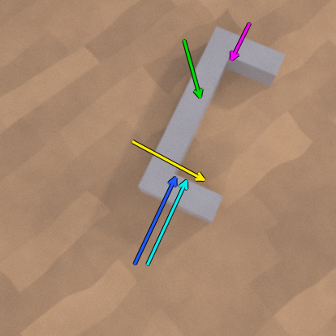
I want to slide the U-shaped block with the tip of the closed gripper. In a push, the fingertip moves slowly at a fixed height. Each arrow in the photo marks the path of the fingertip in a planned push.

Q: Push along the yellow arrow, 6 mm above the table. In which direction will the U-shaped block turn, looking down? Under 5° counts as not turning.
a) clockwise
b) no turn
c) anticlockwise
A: c
